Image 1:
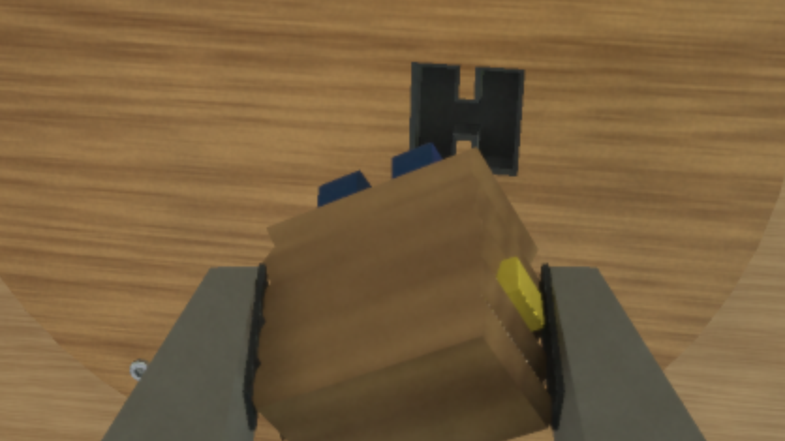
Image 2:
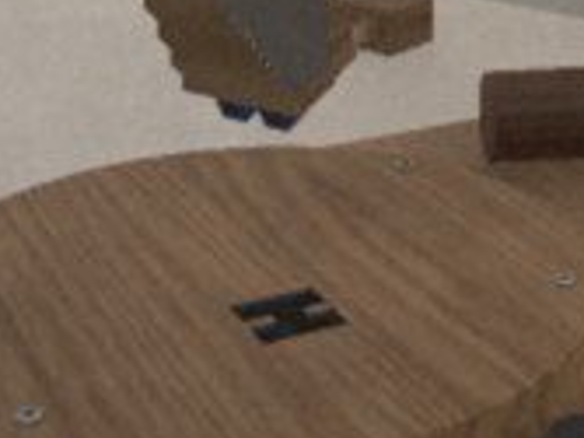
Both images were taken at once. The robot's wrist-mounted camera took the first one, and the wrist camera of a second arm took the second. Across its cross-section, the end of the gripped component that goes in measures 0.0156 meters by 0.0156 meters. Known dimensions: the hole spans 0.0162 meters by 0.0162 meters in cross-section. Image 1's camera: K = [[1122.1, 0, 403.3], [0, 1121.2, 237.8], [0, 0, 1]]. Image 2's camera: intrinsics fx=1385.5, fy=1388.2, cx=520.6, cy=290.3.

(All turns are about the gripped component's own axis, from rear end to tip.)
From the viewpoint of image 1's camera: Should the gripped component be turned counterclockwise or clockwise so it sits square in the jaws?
clockwise
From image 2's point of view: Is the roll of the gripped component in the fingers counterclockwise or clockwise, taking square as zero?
counterclockwise
